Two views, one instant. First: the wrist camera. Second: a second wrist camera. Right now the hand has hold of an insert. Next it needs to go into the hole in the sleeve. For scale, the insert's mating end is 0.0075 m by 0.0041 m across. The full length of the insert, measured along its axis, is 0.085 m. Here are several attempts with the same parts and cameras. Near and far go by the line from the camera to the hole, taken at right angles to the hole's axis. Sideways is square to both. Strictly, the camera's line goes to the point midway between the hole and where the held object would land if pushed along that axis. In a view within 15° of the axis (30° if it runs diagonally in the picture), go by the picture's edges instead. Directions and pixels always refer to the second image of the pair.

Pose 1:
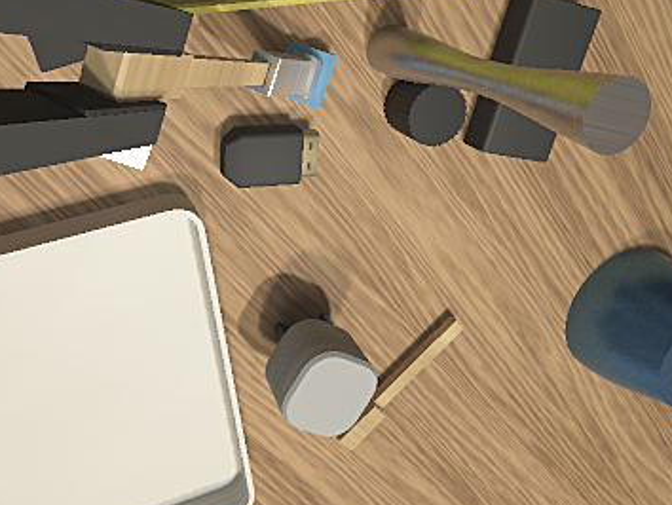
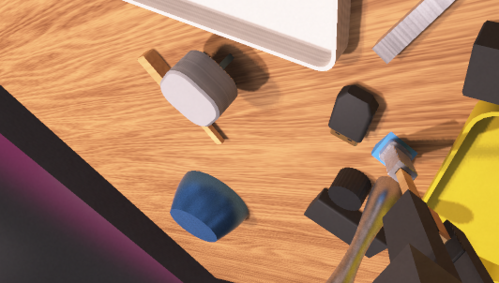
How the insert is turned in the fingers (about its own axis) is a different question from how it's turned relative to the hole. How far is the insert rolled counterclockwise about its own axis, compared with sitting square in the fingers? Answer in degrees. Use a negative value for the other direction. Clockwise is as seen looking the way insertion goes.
0
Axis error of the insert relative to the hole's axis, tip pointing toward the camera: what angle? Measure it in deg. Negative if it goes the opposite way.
0
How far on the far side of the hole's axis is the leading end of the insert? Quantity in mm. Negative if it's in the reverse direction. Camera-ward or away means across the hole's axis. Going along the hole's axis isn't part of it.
0.0

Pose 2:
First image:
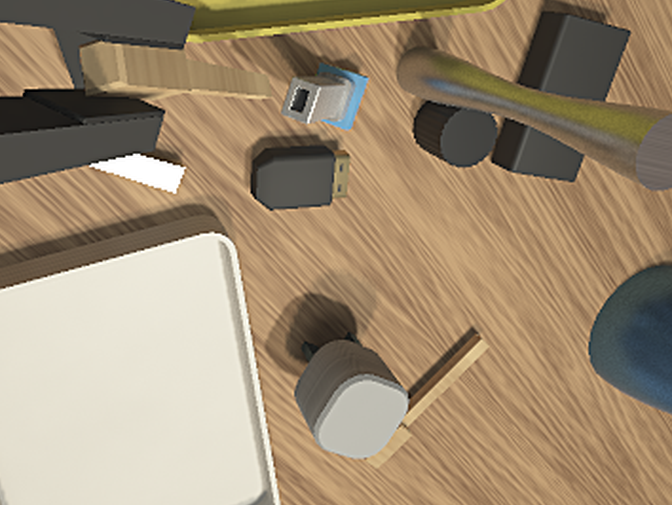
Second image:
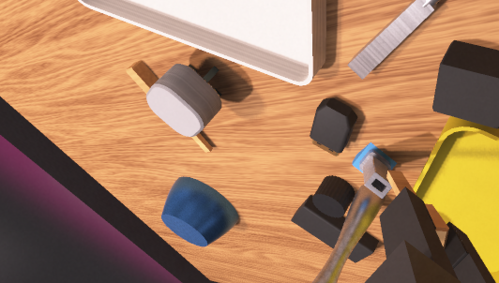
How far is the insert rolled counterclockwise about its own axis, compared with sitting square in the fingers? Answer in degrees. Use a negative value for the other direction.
31
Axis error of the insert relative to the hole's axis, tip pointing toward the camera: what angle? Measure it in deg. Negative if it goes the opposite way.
1
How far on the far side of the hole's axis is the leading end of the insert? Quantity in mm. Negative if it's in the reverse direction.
-5.9

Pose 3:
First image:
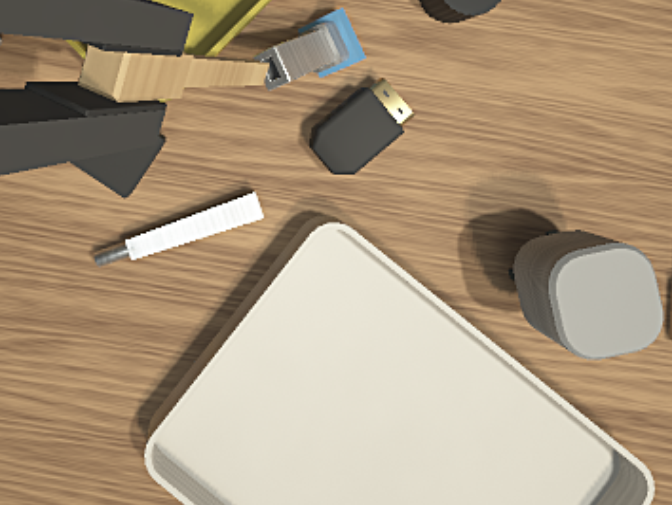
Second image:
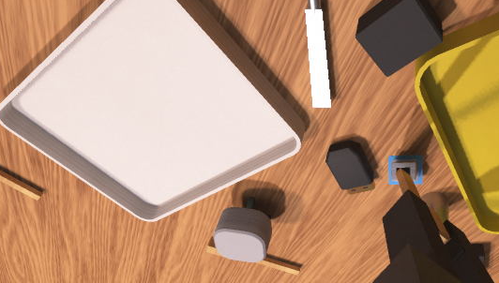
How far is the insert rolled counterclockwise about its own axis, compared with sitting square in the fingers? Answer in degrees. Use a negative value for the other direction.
0
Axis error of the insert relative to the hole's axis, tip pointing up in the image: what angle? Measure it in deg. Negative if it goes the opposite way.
15
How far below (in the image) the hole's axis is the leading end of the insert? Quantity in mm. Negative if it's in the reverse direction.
1.5

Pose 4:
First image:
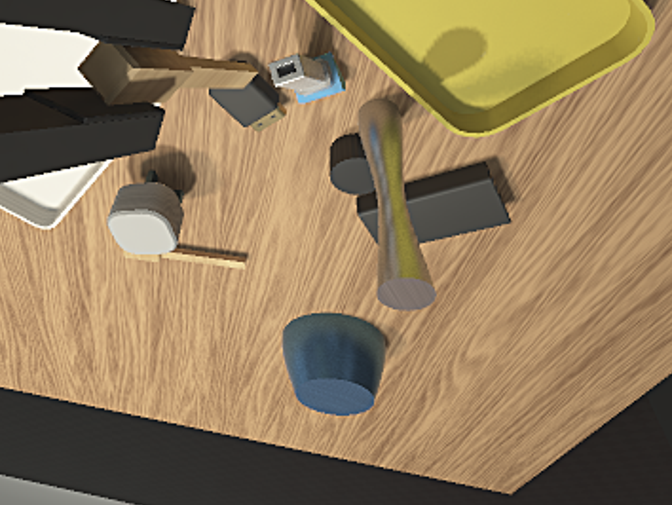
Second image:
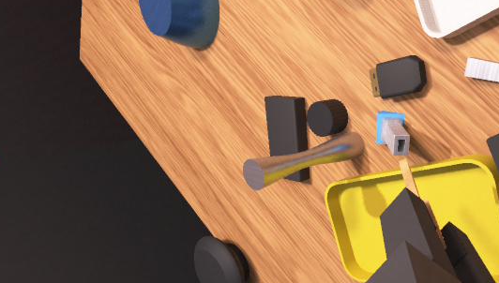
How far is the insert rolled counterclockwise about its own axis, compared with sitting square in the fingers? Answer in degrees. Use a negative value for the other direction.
-27
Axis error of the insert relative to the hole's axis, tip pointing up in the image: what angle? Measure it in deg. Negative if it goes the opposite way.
2
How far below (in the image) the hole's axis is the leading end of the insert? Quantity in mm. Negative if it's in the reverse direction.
-1.3

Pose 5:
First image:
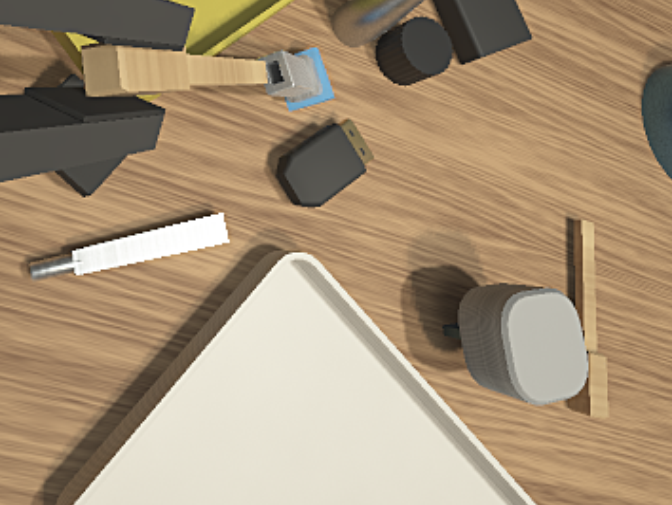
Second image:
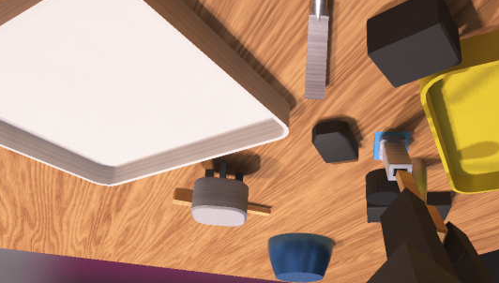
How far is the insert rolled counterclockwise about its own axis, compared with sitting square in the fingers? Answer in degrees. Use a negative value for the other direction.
26
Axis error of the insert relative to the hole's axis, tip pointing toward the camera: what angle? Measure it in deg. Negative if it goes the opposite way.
-6
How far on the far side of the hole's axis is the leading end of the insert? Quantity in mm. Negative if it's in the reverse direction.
-2.3
